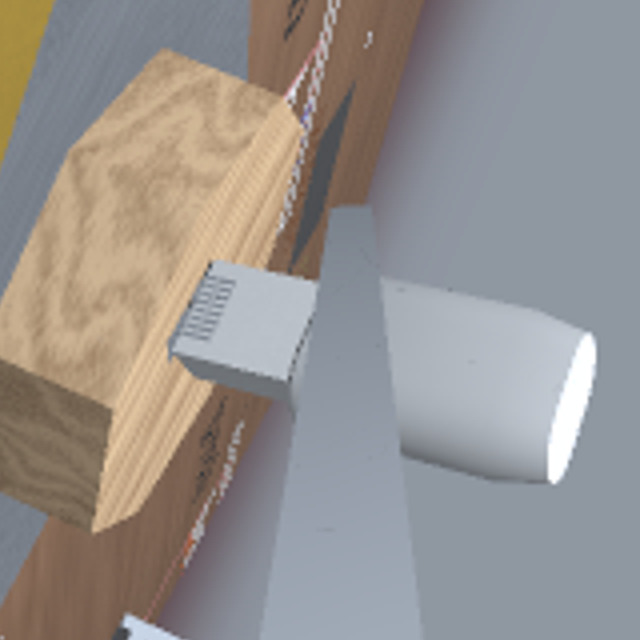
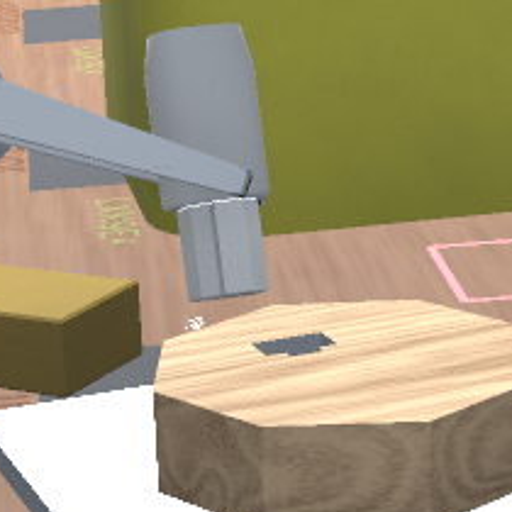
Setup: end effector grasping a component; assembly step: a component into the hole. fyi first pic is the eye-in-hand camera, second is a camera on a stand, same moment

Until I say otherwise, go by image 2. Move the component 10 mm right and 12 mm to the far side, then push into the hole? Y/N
No. That move goes the wrong way. Tilt the component's back end 5.5° right and 20.3° to the near side, pivoting on its tip. Shift the component 10 mm right and 12 mm to the near side. Then slide it straight in.
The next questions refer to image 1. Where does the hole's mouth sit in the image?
[190, 312]
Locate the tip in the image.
[202, 318]
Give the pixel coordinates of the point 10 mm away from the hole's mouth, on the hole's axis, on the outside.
[264, 344]
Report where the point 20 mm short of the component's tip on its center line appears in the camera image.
[365, 357]
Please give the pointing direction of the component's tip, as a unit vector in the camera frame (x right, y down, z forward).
[-0.90, -0.17, 0.40]
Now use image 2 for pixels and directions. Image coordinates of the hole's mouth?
[293, 343]
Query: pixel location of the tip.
[228, 296]
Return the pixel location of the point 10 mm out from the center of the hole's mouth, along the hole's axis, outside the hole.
[291, 282]
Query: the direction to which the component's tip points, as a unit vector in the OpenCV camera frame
[0.14, 0.99, 0.09]
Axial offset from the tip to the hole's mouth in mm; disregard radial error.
5 mm
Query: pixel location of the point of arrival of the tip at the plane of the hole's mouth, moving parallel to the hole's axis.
[229, 323]
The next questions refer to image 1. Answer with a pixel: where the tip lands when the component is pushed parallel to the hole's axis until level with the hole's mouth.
[165, 301]
